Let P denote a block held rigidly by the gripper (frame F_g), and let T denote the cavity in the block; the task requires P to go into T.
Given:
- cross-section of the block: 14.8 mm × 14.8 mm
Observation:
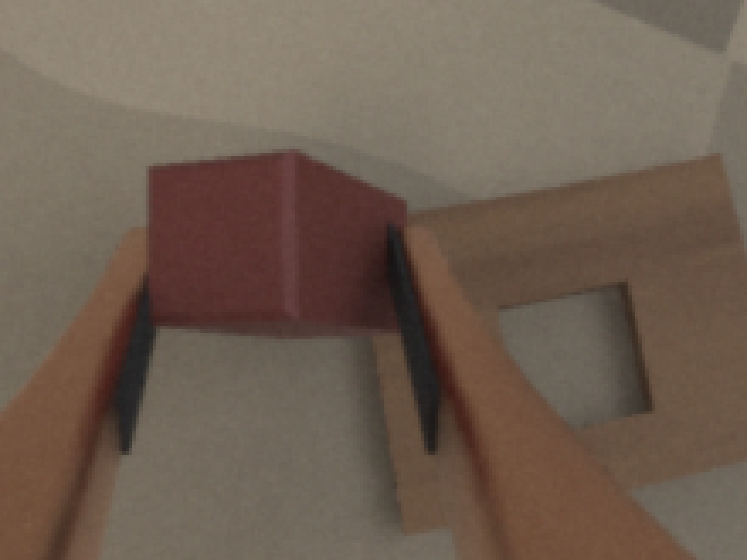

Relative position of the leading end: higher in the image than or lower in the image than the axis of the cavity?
higher
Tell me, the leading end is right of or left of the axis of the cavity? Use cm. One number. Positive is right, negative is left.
-2.72
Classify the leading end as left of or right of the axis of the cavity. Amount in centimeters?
2.72 cm left
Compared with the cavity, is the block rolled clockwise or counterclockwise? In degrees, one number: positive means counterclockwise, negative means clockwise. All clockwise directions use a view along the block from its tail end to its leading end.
-8
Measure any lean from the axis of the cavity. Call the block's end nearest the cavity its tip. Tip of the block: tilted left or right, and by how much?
Right by 21°
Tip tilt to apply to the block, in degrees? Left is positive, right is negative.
+21°
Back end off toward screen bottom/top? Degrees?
Toward screen bottom, 4°
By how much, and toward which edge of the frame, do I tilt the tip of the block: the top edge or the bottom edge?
4° toward the bottom edge
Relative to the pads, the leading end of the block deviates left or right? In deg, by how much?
25 degrees right
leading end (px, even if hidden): (350, 272)
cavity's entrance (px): (576, 359)
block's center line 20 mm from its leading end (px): (273, 253)
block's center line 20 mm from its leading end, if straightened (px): (348, 237)
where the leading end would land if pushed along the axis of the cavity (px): (351, 287)
